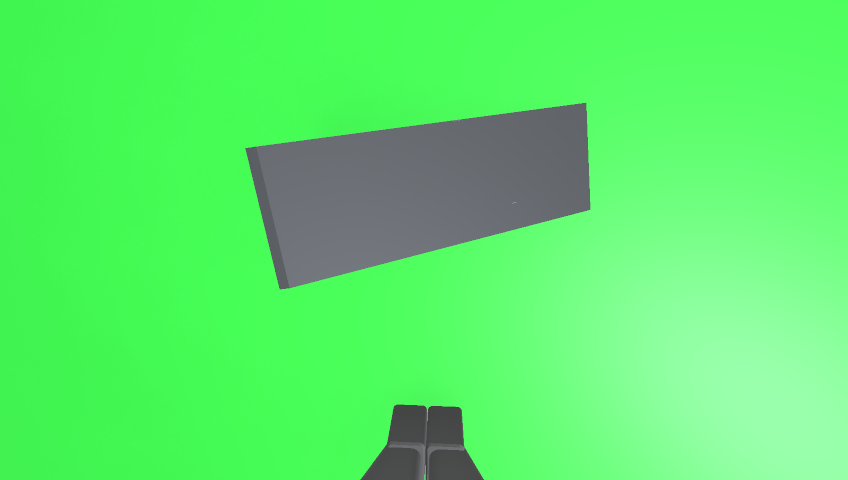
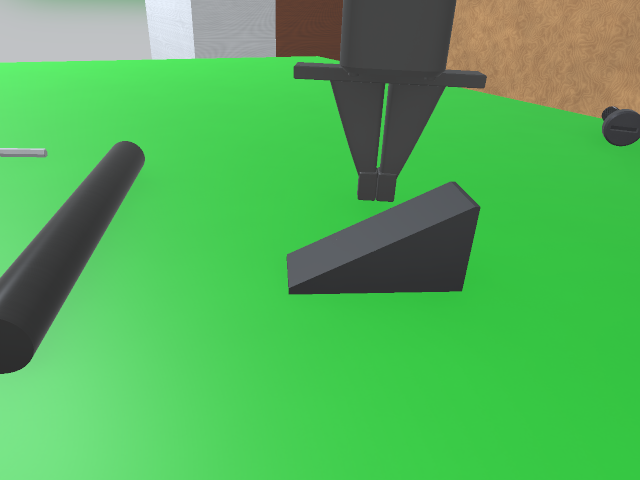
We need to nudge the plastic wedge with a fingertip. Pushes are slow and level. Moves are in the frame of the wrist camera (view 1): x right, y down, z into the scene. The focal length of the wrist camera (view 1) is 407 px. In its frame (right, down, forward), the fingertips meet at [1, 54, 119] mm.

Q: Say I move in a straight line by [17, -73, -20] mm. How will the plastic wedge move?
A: It slides, and turns counterclockwise by about 40° (seen from above).
